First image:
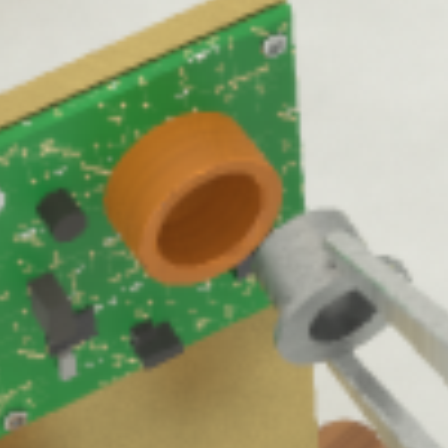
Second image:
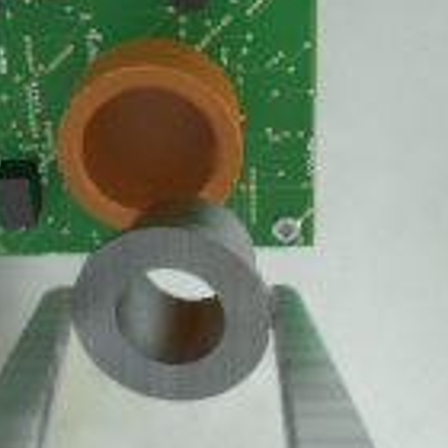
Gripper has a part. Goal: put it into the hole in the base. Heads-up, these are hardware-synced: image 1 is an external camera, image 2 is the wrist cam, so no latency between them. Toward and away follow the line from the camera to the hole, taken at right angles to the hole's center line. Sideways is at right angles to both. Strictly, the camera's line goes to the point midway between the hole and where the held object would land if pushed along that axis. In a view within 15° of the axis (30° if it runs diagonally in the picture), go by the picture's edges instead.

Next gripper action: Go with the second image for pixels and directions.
Swing the part's rear end 8° to the right, pivoting on its leading end. Shift the part 8.0 mm to the left and 7.6 mm nearer to the camera. Then slide it straight in.

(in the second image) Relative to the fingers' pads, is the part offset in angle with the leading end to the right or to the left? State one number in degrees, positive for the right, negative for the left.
8
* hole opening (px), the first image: (212, 223)
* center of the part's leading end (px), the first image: (300, 245)
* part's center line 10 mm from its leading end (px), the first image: (326, 286)
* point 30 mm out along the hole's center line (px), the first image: (293, 328)
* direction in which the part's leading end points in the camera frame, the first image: [-0.42, -0.68, 0.60]
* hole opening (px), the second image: (149, 154)
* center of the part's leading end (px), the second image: (189, 256)
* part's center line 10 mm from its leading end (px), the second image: (178, 290)
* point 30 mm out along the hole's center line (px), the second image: (135, 247)
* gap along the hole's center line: 18.9 mm
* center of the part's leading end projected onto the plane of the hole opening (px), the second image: (191, 198)
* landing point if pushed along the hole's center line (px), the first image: (249, 181)

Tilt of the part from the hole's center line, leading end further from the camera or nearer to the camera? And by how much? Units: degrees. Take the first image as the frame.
6° nearer

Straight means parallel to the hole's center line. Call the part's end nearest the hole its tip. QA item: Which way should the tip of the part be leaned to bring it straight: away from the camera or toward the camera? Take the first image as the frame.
The tip should be leaned 6° away from the camera.

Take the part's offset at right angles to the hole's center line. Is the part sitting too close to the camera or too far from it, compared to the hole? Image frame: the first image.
Too close

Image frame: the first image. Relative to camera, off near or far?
Near
